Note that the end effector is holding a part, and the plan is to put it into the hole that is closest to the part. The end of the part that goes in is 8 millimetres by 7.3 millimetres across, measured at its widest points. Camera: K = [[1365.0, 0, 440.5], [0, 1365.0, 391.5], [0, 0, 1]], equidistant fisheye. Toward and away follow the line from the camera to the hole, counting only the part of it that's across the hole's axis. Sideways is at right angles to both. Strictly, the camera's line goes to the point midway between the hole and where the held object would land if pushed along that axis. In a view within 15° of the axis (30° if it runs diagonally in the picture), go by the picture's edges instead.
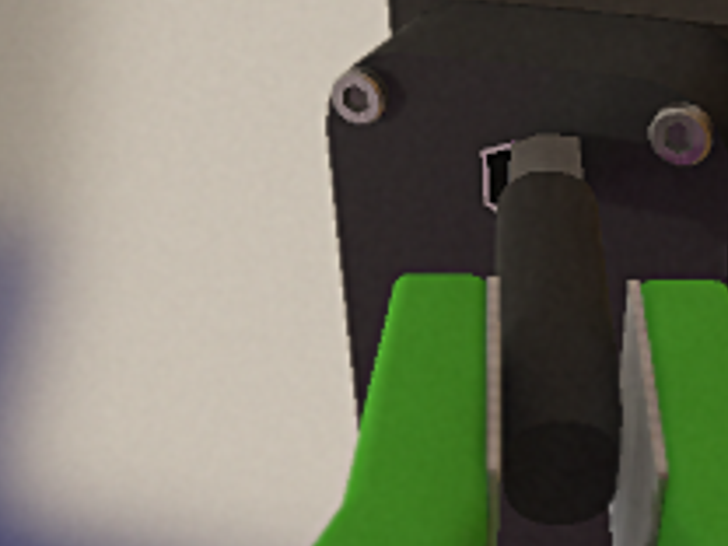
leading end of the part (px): (543, 166)
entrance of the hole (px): (520, 182)
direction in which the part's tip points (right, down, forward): [0.03, -0.61, 0.79]
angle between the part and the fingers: 0°
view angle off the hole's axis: 33°
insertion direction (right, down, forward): [0.40, -0.53, 0.75]
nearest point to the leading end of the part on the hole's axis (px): (515, 188)
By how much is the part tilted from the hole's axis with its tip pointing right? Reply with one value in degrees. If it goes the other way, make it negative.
-19
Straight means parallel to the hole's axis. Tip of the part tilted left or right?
Left
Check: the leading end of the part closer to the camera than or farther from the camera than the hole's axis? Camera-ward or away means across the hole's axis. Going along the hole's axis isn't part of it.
closer
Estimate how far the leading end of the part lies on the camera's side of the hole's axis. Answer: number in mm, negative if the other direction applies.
4.5
